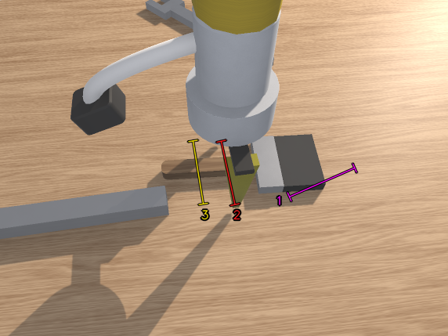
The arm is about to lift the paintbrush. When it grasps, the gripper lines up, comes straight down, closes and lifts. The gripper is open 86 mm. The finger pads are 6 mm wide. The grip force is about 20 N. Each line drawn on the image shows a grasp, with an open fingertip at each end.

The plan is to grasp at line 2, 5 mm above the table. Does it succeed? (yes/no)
yes
